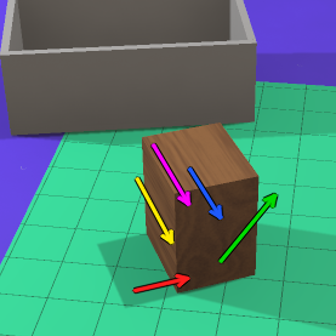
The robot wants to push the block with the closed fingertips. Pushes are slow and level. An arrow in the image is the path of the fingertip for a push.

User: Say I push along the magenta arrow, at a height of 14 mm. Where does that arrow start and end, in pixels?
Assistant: From (153, 145) to (188, 203)

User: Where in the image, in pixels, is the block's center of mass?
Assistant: (198, 206)

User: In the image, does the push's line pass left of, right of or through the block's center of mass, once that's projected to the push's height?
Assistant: Through it

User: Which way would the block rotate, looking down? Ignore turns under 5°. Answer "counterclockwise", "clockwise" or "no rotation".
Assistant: no rotation
